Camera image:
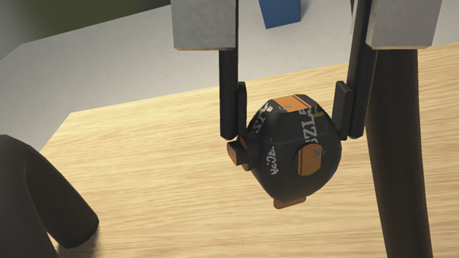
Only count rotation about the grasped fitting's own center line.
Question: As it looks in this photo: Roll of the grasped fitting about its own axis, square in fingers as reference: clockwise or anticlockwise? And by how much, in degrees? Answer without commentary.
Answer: anticlockwise, 19°
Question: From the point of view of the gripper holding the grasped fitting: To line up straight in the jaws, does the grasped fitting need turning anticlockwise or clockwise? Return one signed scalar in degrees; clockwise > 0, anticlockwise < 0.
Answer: 19
